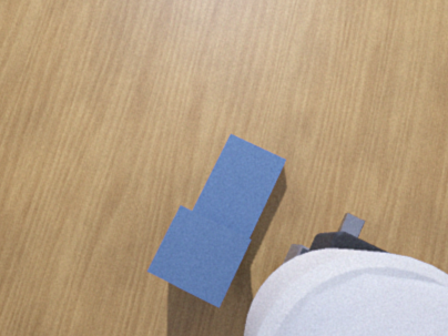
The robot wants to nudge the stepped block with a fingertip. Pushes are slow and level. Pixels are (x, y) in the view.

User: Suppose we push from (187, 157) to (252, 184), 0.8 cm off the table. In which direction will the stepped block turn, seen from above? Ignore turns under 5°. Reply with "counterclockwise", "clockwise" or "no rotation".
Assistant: clockwise
